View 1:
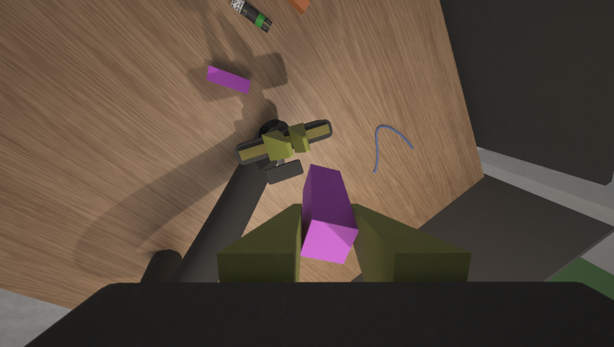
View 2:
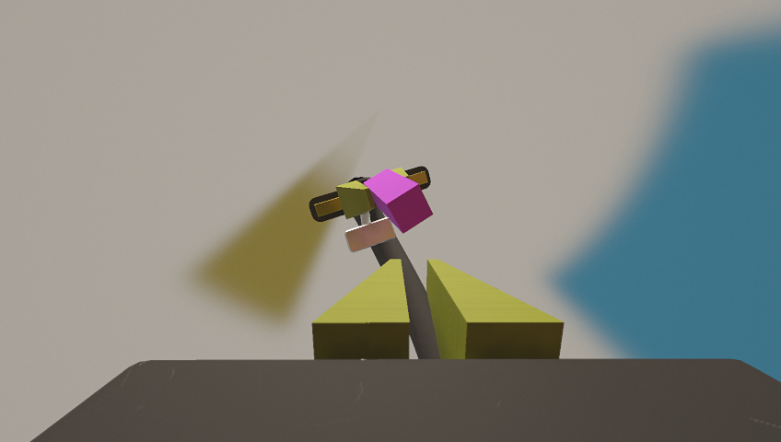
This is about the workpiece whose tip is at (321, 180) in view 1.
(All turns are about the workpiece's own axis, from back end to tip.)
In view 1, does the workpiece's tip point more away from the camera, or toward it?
away

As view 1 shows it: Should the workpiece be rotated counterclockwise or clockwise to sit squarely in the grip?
counterclockwise

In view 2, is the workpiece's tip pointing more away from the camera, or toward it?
toward

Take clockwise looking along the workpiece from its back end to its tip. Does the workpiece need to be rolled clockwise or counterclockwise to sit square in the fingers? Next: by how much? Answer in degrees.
counterclockwise, 15.0°

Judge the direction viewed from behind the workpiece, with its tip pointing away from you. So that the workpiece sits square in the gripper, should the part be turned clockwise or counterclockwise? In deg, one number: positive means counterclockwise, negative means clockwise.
15.0
